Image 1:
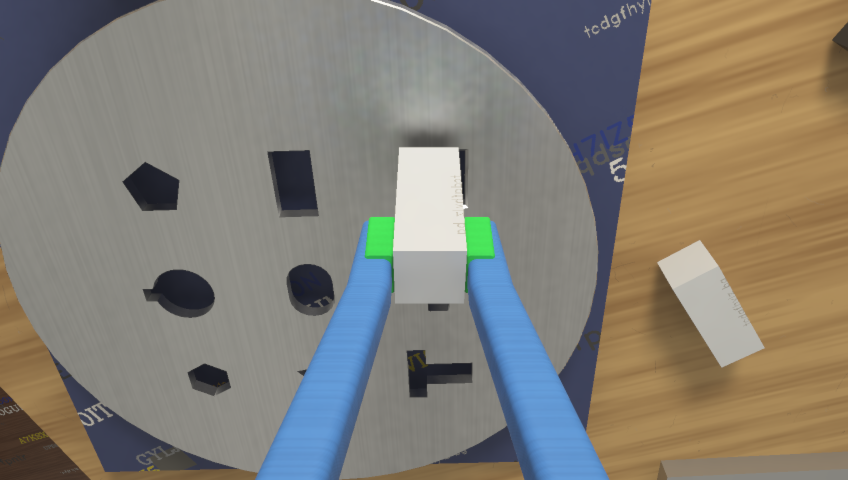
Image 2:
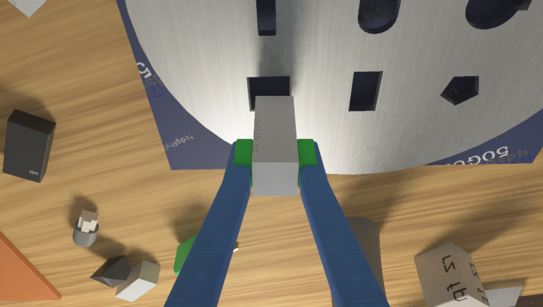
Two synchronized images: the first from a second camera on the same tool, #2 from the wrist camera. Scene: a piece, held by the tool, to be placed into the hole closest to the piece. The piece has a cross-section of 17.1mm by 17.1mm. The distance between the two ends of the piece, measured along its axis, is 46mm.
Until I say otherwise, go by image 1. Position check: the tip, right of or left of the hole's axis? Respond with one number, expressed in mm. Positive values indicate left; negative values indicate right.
1.9

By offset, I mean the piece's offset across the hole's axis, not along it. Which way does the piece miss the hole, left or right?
left

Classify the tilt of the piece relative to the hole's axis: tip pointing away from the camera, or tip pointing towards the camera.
Towards

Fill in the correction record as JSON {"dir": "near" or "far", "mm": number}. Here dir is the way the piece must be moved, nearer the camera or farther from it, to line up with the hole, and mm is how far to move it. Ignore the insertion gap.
{"dir": "far", "mm": 5.7}

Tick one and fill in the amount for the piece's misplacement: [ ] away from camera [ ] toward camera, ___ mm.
Toward camera, 5.7 mm

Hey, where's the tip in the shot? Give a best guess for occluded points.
(428, 172)

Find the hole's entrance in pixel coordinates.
(435, 180)

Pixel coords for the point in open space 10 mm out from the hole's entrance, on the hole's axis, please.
(435, 195)

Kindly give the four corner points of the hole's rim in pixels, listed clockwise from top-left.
(403, 153), (465, 151), (465, 206), (406, 207)

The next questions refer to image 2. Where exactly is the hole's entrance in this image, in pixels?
(269, 94)

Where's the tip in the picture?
(274, 111)

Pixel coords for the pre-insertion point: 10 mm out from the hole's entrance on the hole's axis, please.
(269, 108)

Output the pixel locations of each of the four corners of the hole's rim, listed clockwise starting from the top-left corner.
(248, 78), (290, 77), (290, 109), (251, 110)

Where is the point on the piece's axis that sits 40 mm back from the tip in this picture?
(275, 168)

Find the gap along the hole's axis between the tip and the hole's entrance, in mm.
6.0 mm

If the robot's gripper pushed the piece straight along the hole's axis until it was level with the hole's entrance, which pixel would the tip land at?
(274, 103)

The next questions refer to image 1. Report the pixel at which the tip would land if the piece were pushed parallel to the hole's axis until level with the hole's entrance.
(428, 163)
